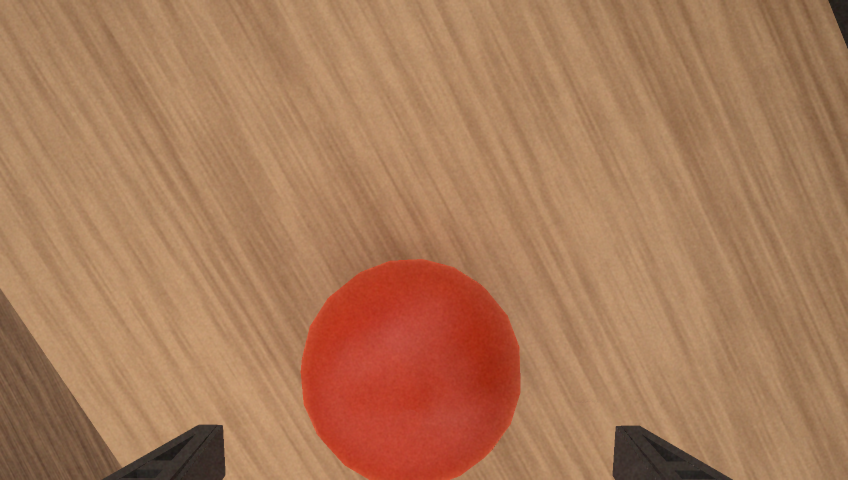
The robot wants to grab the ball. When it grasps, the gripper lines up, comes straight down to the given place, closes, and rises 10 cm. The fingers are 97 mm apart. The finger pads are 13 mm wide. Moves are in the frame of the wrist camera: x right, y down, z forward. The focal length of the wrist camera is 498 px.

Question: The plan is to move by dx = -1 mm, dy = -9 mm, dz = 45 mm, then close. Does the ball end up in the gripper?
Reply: Yes.

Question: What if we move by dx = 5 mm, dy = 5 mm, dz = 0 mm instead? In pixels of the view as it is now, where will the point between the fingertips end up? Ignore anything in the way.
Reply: (437, 471)

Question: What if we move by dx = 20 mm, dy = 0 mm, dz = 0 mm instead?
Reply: (501, 450)

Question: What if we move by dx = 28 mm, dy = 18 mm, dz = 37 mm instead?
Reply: (506, 456)
